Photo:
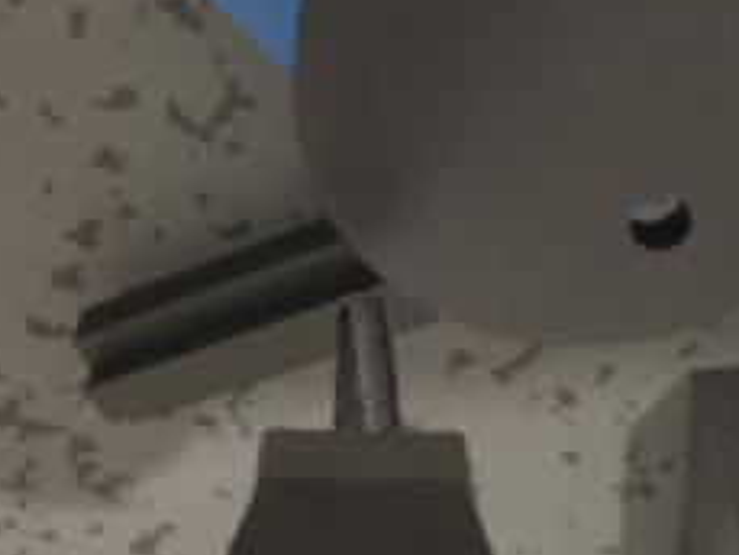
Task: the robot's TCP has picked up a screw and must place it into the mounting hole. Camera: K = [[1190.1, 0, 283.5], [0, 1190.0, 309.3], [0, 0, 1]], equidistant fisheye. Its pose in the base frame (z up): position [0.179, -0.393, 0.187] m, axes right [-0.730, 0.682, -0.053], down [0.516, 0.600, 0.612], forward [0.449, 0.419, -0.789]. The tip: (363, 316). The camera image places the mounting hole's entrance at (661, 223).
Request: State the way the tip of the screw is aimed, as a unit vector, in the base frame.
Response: [0.12, 0.11, -0.99]

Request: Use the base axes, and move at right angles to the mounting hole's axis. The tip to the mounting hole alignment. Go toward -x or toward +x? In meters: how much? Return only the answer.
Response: -x, 0.037 m

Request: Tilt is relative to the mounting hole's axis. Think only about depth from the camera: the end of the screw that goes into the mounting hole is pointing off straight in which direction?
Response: Away from the camera

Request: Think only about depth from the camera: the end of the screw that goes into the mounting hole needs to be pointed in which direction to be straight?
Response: Toward the camera

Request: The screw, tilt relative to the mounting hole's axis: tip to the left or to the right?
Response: Left

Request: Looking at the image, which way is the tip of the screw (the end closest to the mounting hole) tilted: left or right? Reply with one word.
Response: left

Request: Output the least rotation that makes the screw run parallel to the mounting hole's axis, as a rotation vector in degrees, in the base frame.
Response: [-7, 7, 0]

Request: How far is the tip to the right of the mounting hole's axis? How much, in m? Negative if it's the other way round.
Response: -0.043

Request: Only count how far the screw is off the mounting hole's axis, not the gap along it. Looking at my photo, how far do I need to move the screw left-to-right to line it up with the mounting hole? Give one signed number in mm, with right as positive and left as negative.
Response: +43 mm

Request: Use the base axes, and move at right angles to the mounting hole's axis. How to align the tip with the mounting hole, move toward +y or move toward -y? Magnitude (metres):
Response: +y, 0.022 m

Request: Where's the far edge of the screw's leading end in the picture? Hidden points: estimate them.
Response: (369, 340)

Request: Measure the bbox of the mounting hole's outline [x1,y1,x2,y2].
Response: [629, 196, 692, 250]

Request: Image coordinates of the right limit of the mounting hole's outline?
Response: (692, 218)

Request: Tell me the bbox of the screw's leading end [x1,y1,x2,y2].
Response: [334, 290, 391, 341]

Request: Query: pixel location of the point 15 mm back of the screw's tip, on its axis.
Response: (365, 374)

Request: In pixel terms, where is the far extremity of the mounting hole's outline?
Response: (663, 250)

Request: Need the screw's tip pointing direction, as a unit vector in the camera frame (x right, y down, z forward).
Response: [0.04, -0.47, 0.88]

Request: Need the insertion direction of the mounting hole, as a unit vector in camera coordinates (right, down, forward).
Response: [0.05, -0.61, 0.79]

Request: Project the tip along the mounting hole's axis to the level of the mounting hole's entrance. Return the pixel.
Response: (363, 265)

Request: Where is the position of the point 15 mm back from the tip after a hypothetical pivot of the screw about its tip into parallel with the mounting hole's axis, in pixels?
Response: (363, 391)
